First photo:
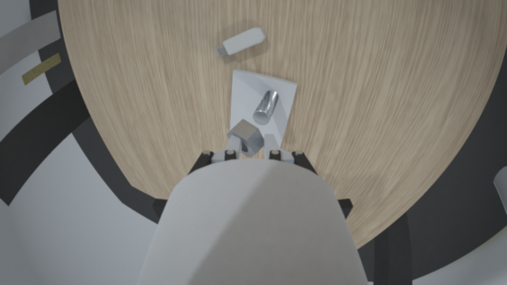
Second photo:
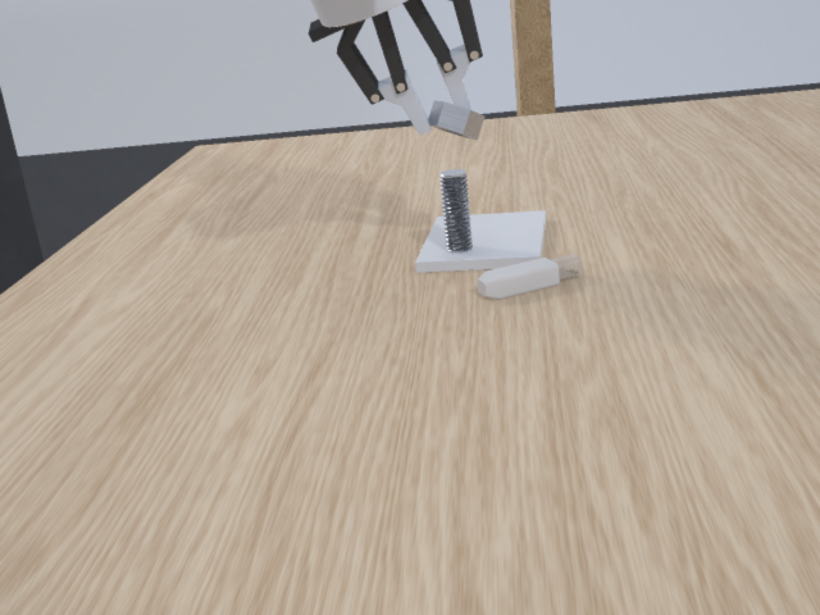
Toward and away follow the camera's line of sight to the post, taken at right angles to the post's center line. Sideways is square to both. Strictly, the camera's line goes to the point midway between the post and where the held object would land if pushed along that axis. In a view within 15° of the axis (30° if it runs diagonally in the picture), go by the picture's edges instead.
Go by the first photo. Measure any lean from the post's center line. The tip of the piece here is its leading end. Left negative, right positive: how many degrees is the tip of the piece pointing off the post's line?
16°
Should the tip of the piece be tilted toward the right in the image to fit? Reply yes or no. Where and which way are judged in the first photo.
no
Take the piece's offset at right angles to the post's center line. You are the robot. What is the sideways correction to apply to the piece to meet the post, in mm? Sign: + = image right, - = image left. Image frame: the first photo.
+1 mm
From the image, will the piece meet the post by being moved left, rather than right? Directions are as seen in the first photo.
No
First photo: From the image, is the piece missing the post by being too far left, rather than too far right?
Yes
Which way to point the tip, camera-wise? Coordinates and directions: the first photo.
Away from the camera.
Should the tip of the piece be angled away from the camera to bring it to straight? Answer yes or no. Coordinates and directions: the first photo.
yes
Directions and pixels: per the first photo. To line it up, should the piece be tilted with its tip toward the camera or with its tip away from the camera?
Tilt it 22° with its tip away from the camera.
